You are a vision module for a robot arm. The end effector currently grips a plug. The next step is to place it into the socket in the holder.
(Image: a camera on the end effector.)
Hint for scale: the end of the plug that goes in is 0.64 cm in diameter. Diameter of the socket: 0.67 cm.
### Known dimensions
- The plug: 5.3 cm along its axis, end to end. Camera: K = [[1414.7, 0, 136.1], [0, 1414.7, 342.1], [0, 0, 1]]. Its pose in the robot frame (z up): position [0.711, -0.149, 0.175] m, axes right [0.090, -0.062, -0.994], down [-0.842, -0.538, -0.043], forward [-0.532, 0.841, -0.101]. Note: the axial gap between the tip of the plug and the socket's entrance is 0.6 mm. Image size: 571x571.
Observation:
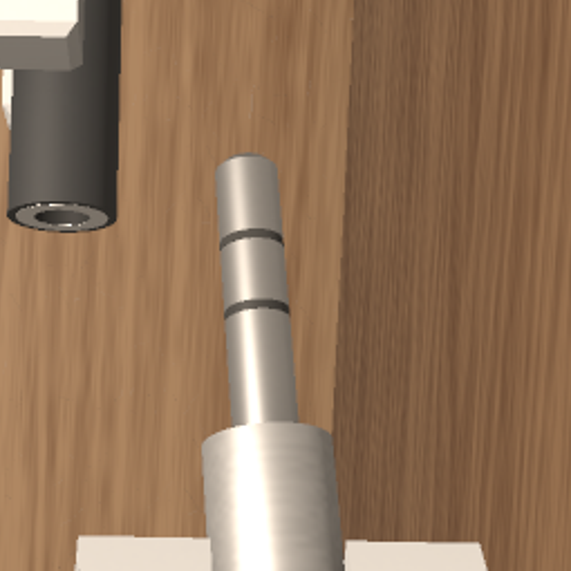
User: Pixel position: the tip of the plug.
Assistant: (245, 163)
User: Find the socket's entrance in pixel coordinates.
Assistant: (62, 217)
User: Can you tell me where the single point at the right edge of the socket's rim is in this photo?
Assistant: (90, 218)
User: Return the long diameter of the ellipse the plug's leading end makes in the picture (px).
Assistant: 43 px
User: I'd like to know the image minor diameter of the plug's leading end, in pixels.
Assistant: 21 px
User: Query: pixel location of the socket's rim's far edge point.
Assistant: (63, 225)
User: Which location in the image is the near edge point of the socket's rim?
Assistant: (60, 209)
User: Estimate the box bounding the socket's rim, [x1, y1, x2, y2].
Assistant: [33, 209, 90, 225]
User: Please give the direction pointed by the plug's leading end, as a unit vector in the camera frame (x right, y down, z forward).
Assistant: [-0.04, -0.93, 0.38]
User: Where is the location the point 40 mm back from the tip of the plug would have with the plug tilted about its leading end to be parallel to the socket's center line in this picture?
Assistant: (243, 559)
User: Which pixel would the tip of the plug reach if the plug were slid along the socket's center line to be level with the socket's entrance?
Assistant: (245, 158)
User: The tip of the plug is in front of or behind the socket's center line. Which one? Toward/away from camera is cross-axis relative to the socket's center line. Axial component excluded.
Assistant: In front
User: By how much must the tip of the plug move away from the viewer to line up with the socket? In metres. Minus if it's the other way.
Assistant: 0.023
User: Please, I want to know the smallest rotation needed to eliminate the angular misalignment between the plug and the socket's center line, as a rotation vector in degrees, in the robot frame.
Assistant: [-1, 2, -11]
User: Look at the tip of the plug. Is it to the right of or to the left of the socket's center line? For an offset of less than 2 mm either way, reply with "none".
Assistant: Right
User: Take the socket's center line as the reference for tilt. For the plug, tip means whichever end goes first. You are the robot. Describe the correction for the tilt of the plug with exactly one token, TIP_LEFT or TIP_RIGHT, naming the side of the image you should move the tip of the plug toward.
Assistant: TIP_RIGHT
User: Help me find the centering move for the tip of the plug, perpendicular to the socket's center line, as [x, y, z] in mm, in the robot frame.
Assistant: [-17.2, 17.9, 17.4]
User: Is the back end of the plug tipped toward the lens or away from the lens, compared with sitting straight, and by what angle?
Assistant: Toward the lens, 11°
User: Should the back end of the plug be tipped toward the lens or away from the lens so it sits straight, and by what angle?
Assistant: Away from the lens, 11°
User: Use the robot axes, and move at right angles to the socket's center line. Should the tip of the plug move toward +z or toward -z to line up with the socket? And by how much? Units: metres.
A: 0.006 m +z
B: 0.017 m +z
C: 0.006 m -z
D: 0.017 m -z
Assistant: B
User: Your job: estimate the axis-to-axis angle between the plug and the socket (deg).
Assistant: 11°
